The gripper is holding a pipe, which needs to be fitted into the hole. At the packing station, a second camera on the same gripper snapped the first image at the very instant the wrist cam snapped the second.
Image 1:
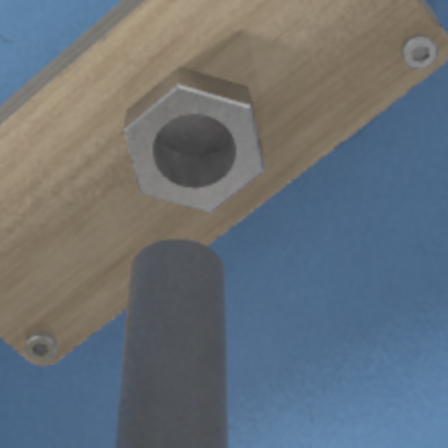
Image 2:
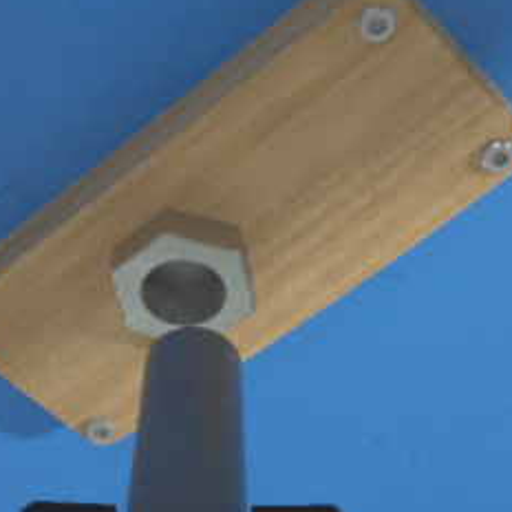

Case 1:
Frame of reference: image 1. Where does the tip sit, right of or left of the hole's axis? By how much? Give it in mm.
Left, 2.1 mm

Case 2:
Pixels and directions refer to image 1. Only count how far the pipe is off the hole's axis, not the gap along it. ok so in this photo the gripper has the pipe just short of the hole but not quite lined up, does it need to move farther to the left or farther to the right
farther to the right

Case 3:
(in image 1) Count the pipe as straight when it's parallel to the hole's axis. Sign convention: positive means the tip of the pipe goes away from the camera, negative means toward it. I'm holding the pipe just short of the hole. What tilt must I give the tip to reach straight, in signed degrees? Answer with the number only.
12

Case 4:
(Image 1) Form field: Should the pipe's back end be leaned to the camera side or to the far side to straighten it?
The back end should be leaned 12° to the camera side.

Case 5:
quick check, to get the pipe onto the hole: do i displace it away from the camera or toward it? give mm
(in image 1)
toward the camera, 5.9 mm

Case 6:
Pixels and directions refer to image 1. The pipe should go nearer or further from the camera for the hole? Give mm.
Nearer, 5.9 mm.
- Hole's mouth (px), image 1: (194, 151)
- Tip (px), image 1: (177, 272)
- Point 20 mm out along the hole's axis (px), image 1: (193, 219)
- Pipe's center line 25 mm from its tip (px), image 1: (172, 432)
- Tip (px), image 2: (193, 368)
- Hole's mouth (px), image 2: (183, 293)
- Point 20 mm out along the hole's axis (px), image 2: (179, 374)
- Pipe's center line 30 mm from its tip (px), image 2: (187, 491)
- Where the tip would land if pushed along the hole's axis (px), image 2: (196, 266)
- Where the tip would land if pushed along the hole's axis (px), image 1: (181, 181)

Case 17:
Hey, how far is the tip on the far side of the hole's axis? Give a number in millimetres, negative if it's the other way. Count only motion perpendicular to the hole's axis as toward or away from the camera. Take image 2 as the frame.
-5.9

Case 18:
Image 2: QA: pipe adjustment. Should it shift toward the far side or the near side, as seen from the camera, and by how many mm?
Far side, 5.9 mm
